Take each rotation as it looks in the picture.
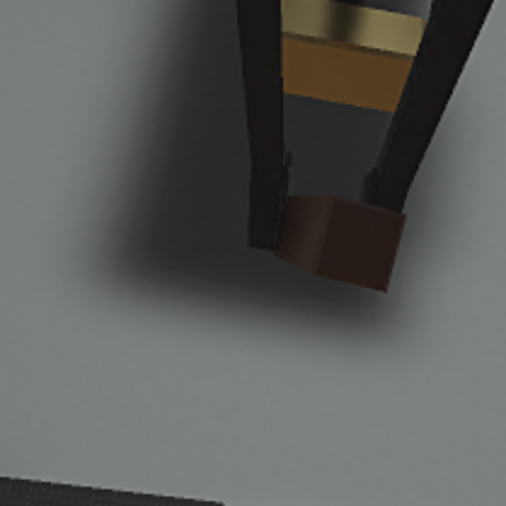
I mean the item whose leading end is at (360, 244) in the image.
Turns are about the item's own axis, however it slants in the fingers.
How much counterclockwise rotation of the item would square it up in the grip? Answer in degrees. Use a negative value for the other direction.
5
